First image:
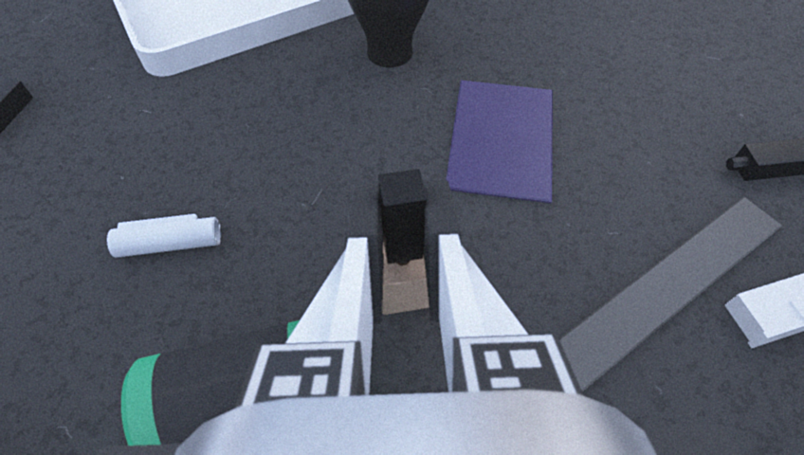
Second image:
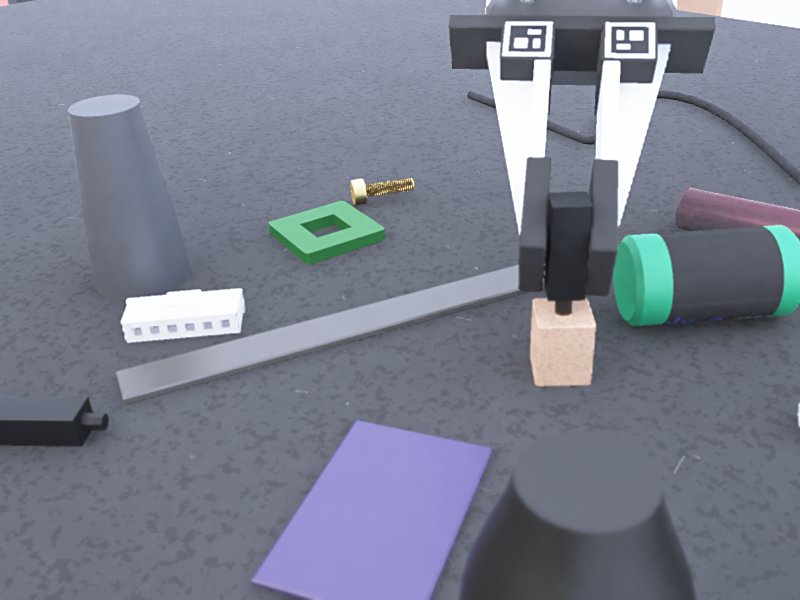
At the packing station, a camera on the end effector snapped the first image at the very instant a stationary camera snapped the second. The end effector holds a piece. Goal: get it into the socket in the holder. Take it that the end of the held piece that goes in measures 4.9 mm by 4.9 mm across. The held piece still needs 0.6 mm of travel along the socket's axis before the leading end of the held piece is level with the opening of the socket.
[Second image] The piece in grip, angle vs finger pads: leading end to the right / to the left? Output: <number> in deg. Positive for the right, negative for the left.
1

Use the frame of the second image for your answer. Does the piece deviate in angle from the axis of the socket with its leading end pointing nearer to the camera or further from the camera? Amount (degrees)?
0 deg
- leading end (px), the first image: [402, 257]
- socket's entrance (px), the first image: [402, 258]
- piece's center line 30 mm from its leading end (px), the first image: [402, 201]
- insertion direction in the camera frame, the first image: [0.00, 0.54, 0.84]
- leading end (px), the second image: [563, 309]
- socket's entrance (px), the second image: [563, 311]
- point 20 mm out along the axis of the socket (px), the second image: [566, 252]
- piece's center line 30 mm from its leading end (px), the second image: [568, 219]
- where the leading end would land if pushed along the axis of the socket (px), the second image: [563, 311]
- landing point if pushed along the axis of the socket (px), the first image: [402, 258]

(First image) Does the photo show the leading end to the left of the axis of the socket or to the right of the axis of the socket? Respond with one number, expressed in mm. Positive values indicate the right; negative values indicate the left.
0.1
